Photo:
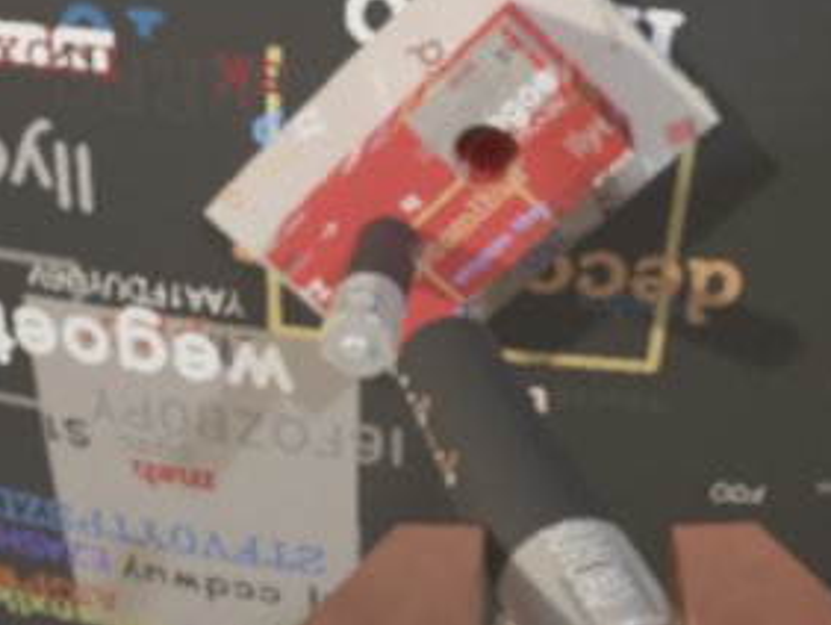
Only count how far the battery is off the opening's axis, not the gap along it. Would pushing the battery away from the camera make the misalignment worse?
No

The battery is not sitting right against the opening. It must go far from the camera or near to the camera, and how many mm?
Far from the camera, by 4 mm.

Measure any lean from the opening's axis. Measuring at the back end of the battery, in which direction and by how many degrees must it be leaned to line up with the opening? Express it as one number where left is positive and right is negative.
+21°

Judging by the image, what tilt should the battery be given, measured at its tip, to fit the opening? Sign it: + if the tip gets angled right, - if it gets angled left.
21°

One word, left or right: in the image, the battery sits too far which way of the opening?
left

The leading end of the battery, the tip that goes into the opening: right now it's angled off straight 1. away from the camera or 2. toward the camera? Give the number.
1

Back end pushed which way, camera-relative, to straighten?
Away from the camera.
